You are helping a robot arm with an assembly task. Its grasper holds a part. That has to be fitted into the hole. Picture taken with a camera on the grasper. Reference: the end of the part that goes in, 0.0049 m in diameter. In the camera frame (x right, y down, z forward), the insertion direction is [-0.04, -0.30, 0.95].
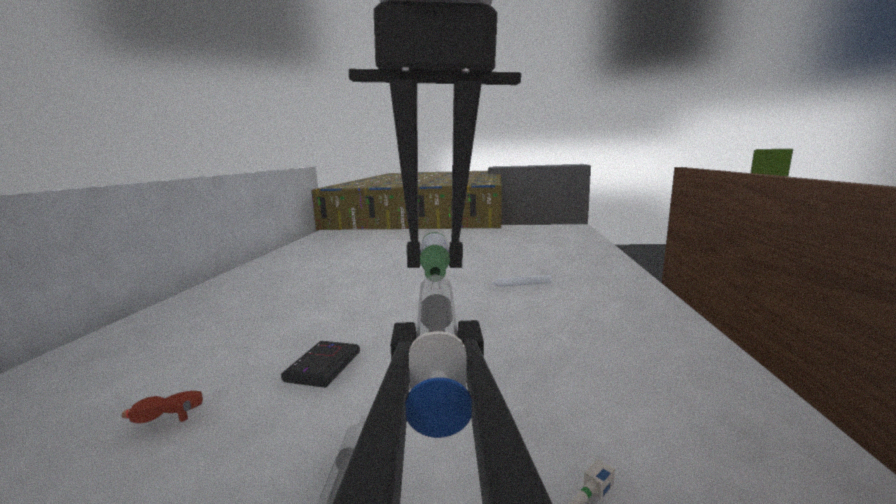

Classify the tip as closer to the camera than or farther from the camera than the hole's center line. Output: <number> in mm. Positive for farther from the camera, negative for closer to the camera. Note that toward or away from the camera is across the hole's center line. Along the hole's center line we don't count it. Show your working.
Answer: Tip at (435, 277), hole at (435, 271)
Gap along the axis ≈ 12.7 mm
Pushed straight in, it lands at (435, 269)
Its miss has a component of 2.0 px closer to the camera
Scale that way ≈ 1.56 px/mm
Offset = 2.0 / 1.56 = 1.3 mm
Answer: -1.3

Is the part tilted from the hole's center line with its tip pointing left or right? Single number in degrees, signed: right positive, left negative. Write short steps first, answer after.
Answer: Tip at (435, 277)
50 mm back along its center line: (436, 317)
If it were straight, that would be at (436, 317)
The difference has a component of 0.0 px left
At about 2.24 px/mm, that's 0.0 / 2.24 = 0.0 mm
Its back end leans asin(0.0 / 50) = 0° that way
Answer: 0
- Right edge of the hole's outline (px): (440, 271)
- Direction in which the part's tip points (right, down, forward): [-0.04, -0.30, 0.95]
